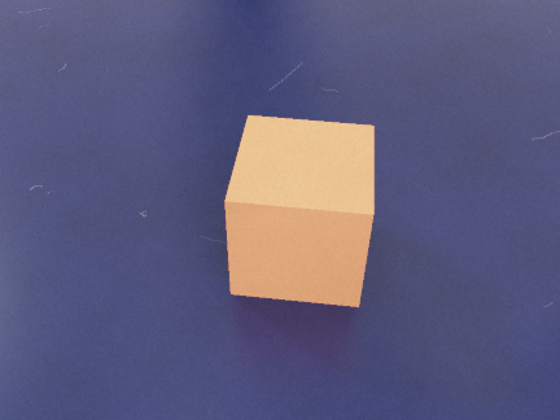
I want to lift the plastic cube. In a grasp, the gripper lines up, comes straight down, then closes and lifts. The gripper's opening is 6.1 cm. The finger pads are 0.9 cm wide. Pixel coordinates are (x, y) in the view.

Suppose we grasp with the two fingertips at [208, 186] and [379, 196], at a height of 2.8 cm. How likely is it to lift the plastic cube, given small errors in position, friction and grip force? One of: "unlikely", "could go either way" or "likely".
likely
